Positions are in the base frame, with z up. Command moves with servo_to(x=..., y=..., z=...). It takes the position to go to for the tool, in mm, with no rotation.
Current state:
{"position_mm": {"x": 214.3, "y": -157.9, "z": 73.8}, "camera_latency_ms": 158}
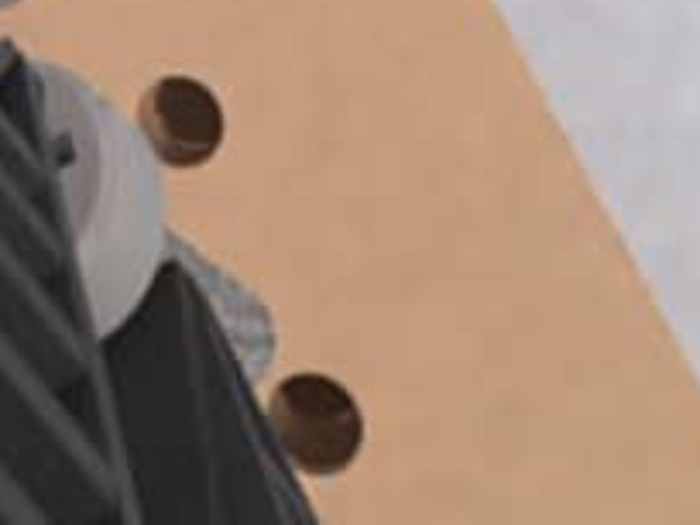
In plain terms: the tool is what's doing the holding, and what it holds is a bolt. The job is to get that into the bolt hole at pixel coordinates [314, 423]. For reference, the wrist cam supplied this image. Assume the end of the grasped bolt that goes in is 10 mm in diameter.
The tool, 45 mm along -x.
servo_to(x=169.3, y=-157.9, z=73.8)
